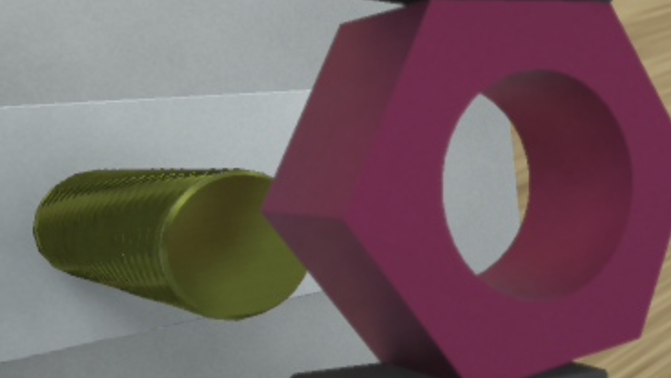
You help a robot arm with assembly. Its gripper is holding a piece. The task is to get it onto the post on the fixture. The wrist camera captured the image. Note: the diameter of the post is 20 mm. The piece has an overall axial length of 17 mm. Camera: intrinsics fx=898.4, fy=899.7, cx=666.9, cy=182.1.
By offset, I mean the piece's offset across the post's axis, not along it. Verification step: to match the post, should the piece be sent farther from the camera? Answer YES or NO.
NO
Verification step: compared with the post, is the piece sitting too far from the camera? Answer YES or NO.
YES
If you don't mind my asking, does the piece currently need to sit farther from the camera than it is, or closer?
closer
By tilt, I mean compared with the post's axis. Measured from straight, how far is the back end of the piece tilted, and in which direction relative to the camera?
2°, toward the camera
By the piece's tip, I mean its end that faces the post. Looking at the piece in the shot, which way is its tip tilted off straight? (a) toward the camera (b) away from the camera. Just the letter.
b
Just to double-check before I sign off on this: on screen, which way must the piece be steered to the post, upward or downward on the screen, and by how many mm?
Downward, 9 mm
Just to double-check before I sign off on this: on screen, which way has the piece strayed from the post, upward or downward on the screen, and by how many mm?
Upward, 9 mm
